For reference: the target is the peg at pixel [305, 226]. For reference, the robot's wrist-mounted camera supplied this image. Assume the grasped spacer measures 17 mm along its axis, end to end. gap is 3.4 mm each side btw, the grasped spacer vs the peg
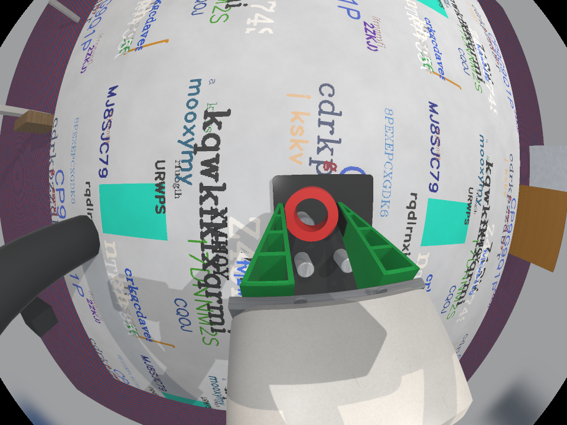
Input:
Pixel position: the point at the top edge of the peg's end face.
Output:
[306, 218]
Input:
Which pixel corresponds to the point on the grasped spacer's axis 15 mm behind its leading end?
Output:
[311, 214]
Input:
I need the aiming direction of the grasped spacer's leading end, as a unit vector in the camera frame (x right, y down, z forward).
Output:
[0.17, -0.19, 0.97]
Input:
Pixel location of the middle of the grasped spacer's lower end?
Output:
[311, 210]
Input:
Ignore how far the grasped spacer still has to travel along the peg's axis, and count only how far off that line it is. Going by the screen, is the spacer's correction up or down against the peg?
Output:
The correction is down on the screen.
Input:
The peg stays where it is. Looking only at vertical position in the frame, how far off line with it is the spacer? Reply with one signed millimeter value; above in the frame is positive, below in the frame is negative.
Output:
+15 mm
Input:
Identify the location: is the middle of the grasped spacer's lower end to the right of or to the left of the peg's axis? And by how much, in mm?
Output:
right, 1 mm
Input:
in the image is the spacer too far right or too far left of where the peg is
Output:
too far right
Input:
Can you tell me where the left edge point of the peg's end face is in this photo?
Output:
[298, 226]
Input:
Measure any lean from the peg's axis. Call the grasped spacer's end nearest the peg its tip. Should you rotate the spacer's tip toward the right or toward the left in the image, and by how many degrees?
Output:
Toward the left, 14°
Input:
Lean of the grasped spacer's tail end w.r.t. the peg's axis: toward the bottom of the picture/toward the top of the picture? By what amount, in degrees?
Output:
down, 1°
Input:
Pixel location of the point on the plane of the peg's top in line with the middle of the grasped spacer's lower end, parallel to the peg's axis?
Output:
[308, 207]
